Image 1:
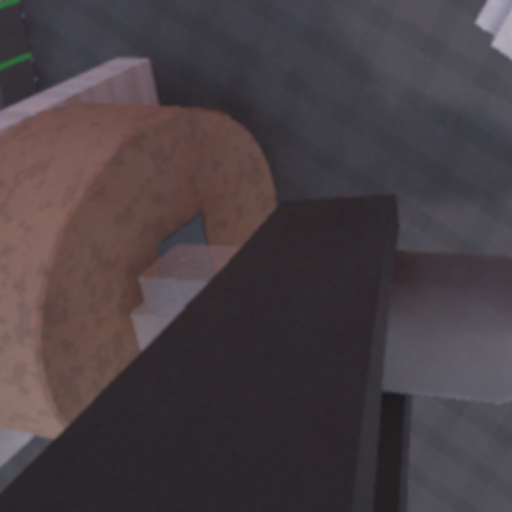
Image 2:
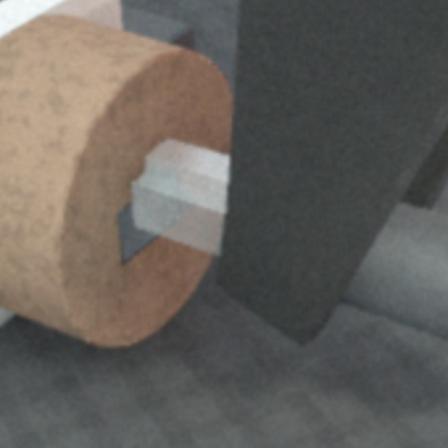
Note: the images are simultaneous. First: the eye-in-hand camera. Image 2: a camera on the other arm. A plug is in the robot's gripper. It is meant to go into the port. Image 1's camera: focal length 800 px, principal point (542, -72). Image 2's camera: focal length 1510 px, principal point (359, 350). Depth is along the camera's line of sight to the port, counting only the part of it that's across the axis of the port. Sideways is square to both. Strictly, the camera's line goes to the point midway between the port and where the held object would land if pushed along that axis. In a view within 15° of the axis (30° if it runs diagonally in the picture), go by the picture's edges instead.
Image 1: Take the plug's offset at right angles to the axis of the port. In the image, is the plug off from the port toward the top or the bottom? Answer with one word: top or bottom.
bottom

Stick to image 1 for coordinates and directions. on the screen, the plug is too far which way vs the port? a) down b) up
a

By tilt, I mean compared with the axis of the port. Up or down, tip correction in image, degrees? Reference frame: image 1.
Up 3°

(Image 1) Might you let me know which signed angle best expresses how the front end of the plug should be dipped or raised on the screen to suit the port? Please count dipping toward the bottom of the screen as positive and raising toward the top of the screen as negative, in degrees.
-3°

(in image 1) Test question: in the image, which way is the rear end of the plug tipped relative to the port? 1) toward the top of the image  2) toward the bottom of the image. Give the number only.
1

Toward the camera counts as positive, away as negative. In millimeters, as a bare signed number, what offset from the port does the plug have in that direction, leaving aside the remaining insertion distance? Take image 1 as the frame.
4.2

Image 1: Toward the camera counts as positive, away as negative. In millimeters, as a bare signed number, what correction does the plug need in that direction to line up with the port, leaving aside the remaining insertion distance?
-4.2

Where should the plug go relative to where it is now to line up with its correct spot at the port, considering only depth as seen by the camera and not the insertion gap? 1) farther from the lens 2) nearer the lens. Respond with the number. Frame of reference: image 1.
1
